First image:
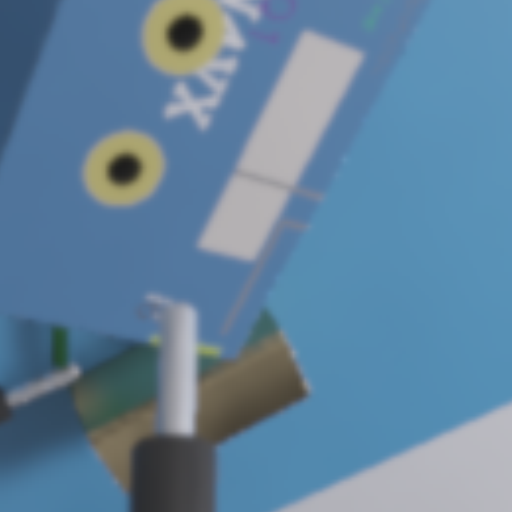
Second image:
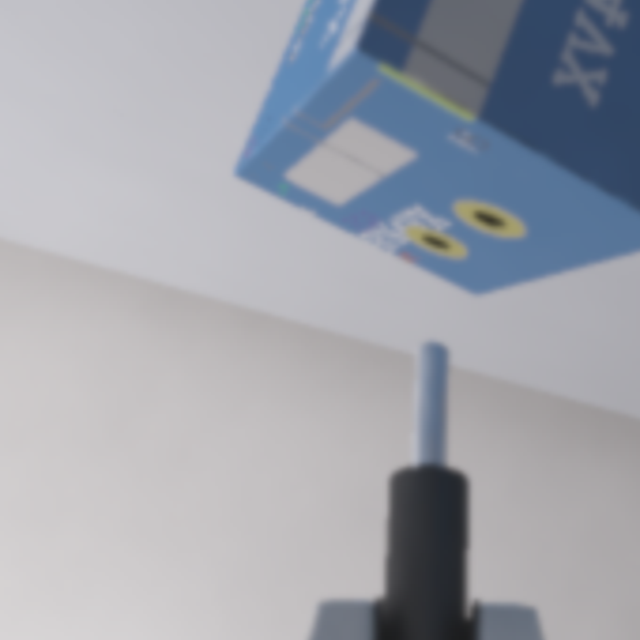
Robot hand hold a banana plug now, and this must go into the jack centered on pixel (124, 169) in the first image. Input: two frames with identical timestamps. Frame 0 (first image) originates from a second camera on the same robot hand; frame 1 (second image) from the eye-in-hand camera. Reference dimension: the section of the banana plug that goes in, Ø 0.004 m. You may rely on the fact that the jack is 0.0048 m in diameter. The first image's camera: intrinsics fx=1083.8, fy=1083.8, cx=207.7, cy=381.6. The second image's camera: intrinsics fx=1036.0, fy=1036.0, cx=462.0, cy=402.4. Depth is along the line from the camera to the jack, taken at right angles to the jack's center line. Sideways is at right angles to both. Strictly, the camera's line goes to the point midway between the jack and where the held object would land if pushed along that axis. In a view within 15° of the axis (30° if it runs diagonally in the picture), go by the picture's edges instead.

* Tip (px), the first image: [177, 309]
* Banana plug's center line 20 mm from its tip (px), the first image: [173, 469]
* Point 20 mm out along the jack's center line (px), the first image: [173, 256]
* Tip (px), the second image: [432, 347]
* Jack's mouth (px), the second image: [489, 219]
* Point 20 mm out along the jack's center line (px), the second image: [437, 359]
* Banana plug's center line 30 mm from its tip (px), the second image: [426, 583]
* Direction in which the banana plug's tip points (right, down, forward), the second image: [0.01, -0.86, 0.50]
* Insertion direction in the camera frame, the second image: [0.34, -0.92, 0.18]
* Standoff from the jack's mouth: 2.0 cm
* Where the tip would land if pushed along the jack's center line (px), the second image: [488, 198]
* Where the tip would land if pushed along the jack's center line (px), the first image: [129, 219]
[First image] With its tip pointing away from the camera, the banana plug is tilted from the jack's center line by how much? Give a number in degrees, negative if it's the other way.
-12
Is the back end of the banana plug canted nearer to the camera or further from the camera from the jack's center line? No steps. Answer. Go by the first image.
Further
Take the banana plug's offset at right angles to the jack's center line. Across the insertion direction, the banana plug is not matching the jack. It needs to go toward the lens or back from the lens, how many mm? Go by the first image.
Toward the lens, 7 mm.
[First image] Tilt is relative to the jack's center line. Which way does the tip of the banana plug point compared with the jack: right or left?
Right
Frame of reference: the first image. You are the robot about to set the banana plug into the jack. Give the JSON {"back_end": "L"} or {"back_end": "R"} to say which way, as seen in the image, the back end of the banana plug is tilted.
{"back_end": "L"}
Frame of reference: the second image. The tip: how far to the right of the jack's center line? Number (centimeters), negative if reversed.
-0.1
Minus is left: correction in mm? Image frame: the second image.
1 mm
